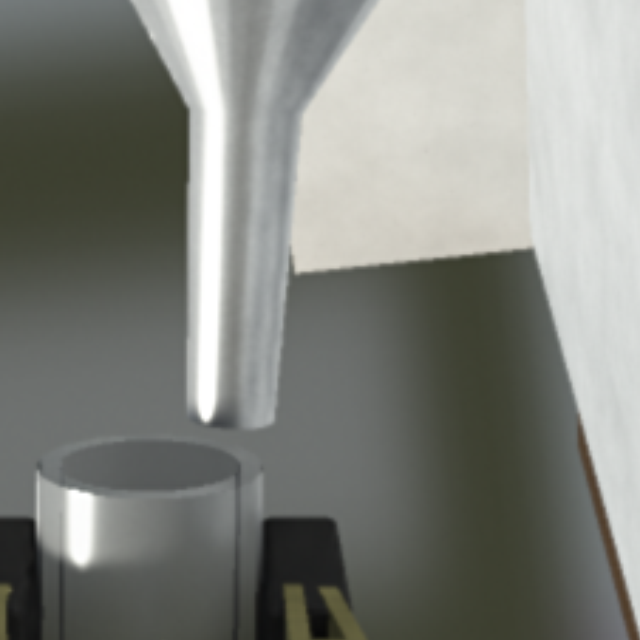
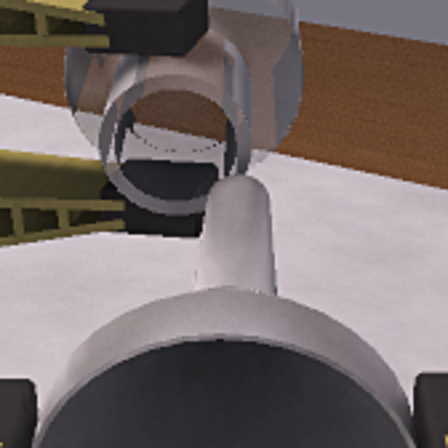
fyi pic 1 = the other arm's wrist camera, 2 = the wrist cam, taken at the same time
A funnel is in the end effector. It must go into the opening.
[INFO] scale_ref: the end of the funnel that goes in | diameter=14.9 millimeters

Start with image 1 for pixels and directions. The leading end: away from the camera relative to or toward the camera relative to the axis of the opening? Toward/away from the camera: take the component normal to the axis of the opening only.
away
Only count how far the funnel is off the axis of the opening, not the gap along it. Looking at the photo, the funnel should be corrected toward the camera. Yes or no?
Yes
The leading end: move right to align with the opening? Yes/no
no
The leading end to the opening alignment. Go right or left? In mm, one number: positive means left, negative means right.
10.6
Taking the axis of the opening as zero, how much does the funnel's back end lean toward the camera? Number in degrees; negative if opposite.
1
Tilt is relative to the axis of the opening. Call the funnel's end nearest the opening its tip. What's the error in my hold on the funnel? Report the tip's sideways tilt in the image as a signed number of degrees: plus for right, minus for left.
-2°
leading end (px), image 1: (230, 417)
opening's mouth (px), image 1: (150, 464)
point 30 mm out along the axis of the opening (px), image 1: (151, 232)
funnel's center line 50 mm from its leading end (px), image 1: (249, 47)
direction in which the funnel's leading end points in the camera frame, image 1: [-0.04, 0.99, 0.16]
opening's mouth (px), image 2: (175, 146)
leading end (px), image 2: (238, 201)
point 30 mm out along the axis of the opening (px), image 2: (166, 217)
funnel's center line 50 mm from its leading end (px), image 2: (231, 355)
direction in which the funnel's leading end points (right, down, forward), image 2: [0.01, -0.41, 0.91]
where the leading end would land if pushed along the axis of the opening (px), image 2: (239, 194)
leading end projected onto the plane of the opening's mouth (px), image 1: (230, 441)
